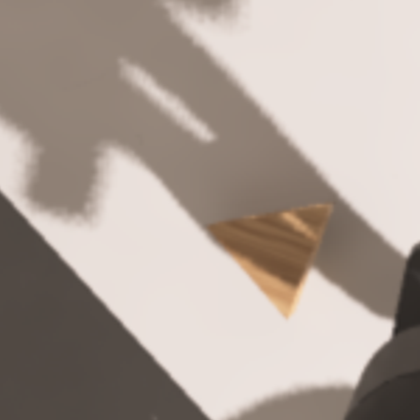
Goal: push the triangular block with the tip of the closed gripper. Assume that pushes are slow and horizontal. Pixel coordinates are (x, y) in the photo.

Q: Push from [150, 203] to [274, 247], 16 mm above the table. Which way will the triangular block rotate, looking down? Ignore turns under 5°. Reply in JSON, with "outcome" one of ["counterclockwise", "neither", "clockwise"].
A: {"outcome": "neither"}
